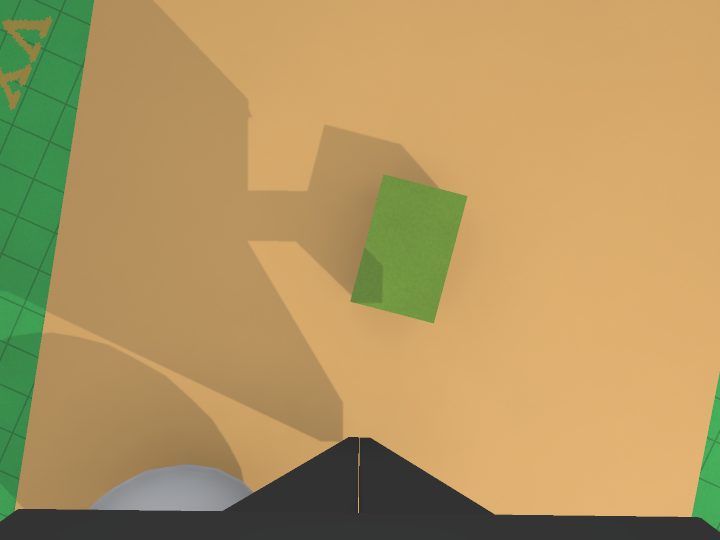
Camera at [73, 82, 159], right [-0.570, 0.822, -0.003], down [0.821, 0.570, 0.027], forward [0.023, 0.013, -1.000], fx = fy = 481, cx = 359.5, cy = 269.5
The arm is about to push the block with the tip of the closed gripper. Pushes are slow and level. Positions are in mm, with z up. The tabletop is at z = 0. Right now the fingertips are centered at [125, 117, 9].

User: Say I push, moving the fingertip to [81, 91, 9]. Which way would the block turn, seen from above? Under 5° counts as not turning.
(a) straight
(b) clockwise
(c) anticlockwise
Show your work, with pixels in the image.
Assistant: The push goes from [359, 456] to [369, 293].
In the image, it goes mostly up.
The center of mass is at [405, 249].
The push's line passes left of the center of mass.
Pushing up, left of the center of mass, turns it clockwise.
Answer: b

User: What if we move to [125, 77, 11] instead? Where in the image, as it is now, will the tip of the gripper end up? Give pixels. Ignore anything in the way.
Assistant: [252, 385]

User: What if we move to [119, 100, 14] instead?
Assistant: [324, 415]

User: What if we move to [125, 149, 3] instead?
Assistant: [439, 503]
